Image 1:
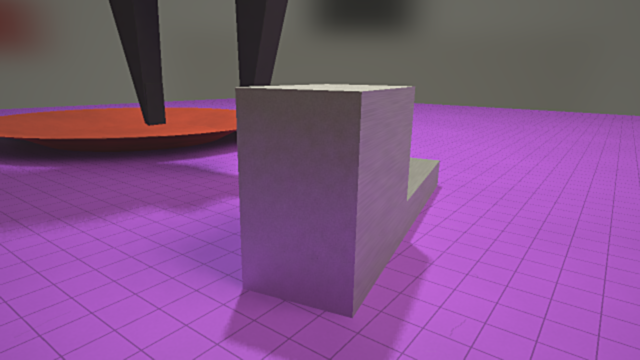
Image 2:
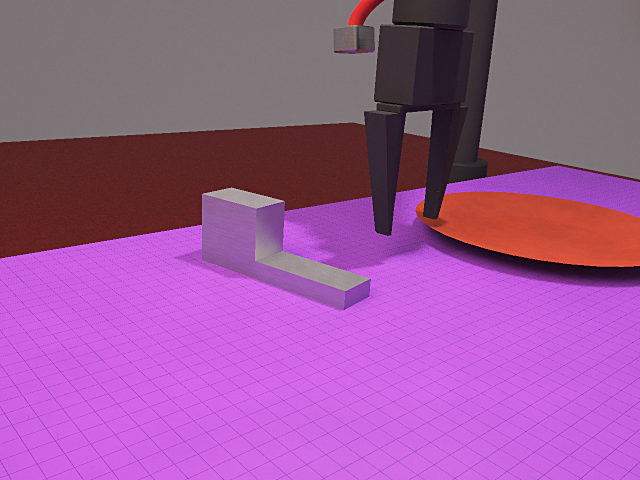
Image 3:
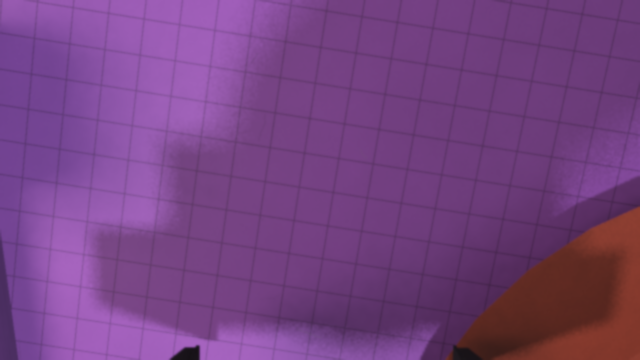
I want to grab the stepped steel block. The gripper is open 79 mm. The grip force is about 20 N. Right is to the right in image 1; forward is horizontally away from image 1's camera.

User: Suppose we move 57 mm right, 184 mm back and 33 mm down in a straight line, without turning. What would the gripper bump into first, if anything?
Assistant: The stepped steel block
